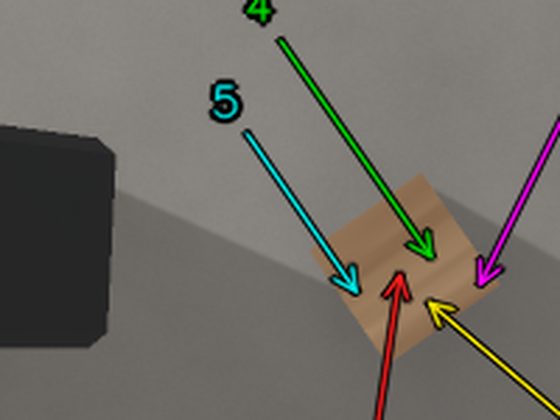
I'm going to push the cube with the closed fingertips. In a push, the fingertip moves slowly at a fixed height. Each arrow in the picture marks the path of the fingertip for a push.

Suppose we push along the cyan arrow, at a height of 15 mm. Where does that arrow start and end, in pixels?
From (246, 133) to (355, 291)

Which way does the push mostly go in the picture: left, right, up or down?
down

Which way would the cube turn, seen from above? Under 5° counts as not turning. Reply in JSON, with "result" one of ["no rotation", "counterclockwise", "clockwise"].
{"result": "counterclockwise"}
